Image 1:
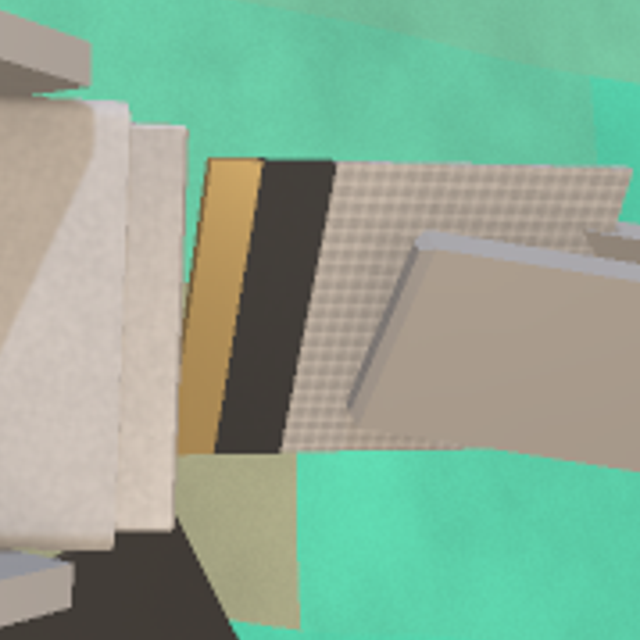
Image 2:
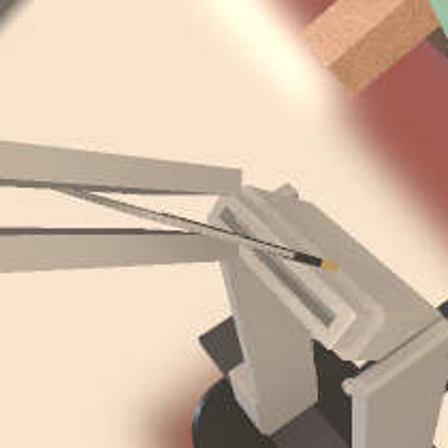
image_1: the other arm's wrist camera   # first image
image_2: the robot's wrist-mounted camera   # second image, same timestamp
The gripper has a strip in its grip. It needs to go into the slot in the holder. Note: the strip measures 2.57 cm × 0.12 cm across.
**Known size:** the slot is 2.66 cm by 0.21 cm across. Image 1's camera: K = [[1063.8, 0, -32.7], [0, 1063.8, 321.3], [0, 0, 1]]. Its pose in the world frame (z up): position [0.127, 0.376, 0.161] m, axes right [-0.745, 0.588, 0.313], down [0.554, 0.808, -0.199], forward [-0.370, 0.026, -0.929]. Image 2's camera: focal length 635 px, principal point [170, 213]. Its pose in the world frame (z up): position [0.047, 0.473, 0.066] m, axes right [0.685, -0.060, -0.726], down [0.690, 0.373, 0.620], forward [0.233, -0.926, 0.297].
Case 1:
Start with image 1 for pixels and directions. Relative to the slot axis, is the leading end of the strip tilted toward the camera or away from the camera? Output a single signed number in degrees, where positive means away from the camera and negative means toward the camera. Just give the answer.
-3
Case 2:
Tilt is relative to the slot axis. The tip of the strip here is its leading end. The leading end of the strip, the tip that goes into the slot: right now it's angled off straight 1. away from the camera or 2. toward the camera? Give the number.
2
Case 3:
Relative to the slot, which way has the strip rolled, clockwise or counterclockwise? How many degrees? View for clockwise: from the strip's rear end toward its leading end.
Counterclockwise, 24°
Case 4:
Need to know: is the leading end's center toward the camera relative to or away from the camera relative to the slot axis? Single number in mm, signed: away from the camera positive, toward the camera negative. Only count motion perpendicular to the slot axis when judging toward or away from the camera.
2
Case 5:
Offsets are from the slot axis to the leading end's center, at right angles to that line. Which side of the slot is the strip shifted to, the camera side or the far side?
The far side, 2 mm.
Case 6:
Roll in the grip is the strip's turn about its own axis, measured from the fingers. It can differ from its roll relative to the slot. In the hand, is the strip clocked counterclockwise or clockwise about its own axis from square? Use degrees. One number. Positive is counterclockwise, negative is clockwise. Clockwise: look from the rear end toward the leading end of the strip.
-10
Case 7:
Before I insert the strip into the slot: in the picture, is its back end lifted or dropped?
Lifted
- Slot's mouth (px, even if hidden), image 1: [171, 328]
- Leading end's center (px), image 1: [186, 314]
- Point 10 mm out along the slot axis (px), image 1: [294, 332]
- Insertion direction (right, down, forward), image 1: [-1.00, -0.04, -0.08]
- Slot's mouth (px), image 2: [270, 261]
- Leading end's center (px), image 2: [264, 245]
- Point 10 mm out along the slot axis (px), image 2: [226, 254]
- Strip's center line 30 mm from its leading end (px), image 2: [105, 201]
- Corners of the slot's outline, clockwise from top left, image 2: [224, 205], [334, 316], [326, 327], [217, 216]
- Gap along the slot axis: 2 mm
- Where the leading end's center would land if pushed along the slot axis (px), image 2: [271, 247]
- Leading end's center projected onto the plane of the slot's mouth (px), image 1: [166, 313]
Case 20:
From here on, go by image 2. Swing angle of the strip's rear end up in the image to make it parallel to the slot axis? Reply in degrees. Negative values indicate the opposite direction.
-3
